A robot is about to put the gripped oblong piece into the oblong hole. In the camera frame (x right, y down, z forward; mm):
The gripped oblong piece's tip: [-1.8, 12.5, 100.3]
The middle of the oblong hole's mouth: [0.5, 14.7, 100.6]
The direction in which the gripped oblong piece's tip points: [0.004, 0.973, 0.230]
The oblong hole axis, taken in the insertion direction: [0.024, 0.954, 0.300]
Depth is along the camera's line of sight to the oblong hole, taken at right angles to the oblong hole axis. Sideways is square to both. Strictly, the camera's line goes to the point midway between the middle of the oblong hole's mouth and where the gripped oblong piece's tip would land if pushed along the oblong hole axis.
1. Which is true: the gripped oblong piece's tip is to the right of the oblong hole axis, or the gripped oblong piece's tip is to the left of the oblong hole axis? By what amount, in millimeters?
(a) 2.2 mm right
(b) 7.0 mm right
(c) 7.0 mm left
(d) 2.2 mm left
d
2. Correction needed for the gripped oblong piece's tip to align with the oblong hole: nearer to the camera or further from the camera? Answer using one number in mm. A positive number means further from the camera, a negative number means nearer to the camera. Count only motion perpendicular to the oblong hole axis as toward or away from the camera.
-0.5
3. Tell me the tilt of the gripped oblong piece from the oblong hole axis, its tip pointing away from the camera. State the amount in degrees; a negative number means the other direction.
-4
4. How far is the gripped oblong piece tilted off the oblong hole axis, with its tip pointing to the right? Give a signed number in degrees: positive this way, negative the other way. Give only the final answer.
-1
